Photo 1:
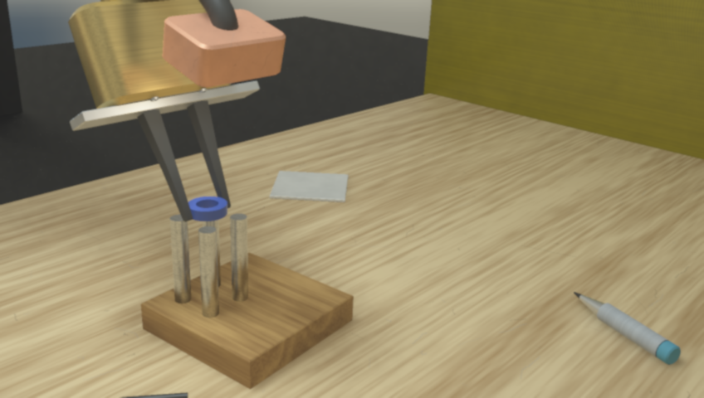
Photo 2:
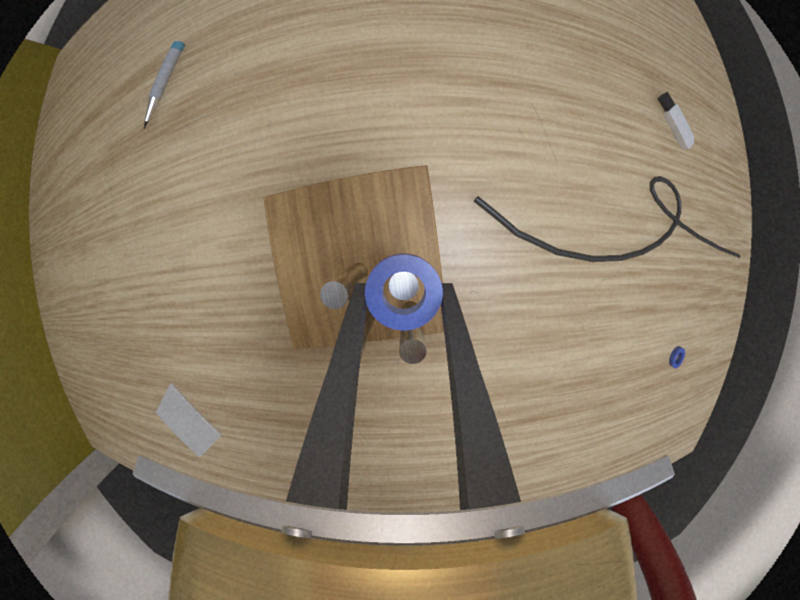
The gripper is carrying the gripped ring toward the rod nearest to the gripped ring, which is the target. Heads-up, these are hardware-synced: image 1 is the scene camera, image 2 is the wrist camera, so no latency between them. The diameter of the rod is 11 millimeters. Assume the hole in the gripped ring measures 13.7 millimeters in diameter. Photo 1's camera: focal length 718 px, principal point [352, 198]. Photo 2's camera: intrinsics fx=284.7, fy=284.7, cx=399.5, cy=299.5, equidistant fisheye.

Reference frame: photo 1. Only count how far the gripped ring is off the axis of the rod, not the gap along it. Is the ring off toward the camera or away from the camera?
toward the camera

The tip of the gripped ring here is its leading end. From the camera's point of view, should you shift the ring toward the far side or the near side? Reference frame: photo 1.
The far side

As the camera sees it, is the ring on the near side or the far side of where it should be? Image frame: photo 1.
the near side
